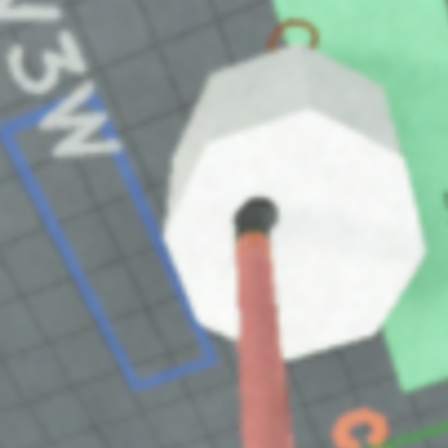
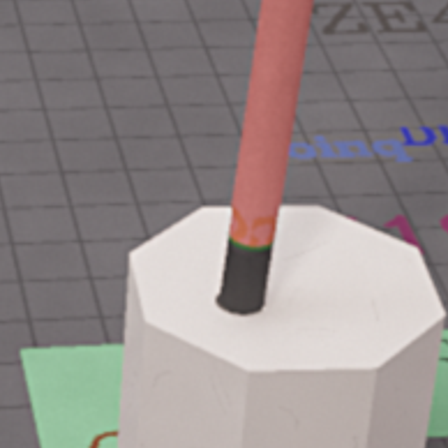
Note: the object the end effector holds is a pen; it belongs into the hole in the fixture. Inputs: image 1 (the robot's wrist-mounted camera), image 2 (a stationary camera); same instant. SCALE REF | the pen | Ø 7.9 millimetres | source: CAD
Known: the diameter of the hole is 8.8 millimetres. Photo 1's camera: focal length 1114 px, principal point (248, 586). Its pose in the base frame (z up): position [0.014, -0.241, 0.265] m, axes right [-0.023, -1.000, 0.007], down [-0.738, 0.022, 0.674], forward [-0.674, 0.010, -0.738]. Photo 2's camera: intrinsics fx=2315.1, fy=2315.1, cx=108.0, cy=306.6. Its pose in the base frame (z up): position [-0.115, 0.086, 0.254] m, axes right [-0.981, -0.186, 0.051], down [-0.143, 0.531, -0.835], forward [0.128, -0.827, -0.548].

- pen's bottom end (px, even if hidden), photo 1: (250, 216)
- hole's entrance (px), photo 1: (259, 214)
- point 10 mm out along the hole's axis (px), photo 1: (260, 235)
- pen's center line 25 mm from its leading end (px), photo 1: (255, 278)
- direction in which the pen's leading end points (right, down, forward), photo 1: [-0.04, -0.71, 0.71]
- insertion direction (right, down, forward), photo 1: [-0.01, -0.67, 0.74]
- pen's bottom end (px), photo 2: (240, 306)
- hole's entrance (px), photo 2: (240, 301)
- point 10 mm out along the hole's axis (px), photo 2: (245, 251)
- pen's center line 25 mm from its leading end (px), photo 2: (260, 177)
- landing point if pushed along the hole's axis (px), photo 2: (240, 308)
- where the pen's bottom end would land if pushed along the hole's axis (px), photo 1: (250, 216)

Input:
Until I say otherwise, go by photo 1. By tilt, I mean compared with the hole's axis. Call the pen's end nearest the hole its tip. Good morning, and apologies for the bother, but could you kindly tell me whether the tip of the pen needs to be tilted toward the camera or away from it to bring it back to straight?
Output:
Away

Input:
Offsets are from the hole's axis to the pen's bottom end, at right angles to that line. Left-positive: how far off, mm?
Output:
2 mm

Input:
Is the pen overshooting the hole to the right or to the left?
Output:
left

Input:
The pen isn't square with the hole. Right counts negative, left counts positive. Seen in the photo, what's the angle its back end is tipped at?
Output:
-2°

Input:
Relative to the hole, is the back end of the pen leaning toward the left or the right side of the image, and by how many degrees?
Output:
Toward the right side, 2 degrees
